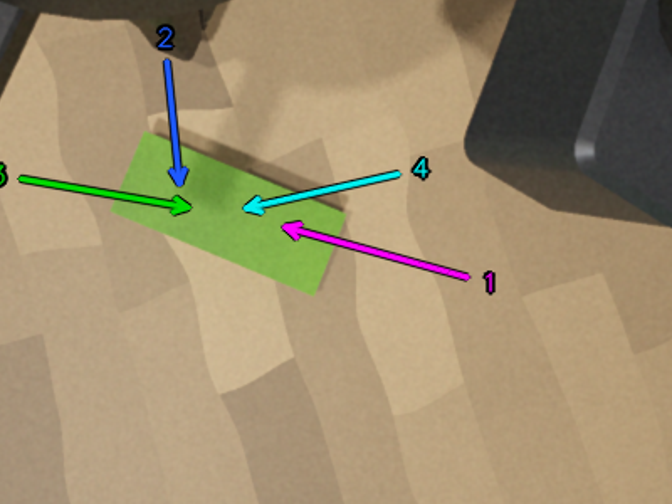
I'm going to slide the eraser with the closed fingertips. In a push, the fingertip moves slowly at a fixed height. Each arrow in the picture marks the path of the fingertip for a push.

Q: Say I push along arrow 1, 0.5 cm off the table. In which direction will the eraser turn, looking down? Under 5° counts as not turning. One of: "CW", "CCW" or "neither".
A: neither

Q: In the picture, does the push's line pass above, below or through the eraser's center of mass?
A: Through it

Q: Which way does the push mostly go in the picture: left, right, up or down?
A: left

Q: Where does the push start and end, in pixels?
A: From (466, 277) to (285, 227)
